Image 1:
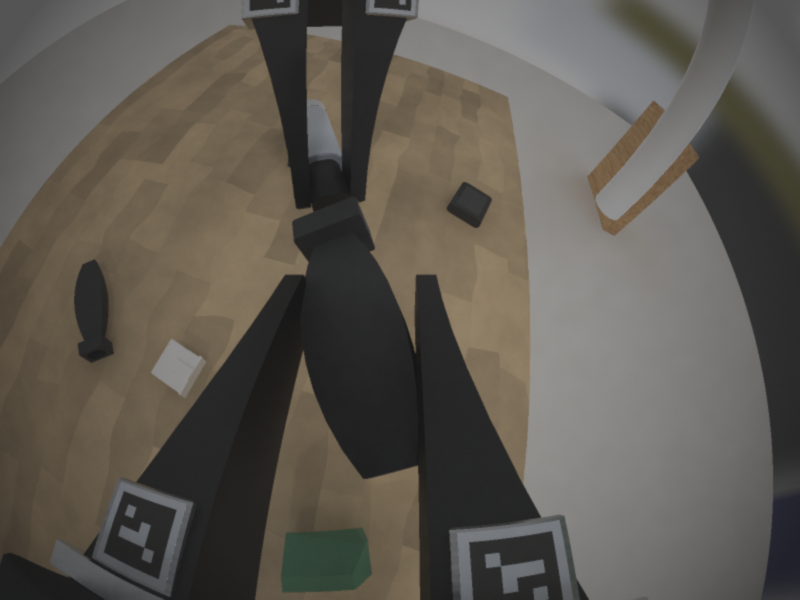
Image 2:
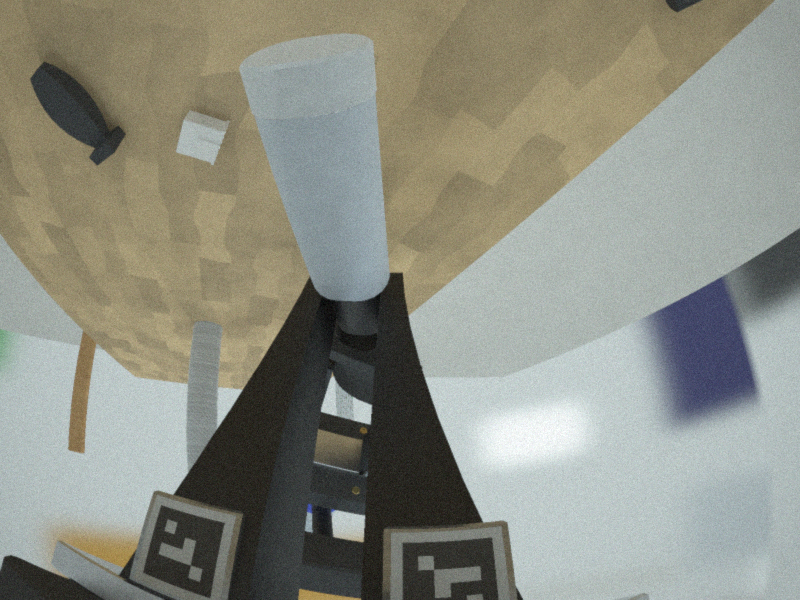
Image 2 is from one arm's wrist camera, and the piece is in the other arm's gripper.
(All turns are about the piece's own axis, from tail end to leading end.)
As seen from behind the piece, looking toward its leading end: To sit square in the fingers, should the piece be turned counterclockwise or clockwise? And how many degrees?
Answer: 11.5 deg clockwise

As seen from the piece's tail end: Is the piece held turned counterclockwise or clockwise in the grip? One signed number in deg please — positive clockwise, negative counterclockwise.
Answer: -11.5

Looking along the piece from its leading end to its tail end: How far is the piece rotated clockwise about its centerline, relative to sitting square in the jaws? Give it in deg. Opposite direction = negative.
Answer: 11.5

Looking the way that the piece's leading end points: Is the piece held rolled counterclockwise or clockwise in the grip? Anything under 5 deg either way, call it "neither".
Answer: counterclockwise
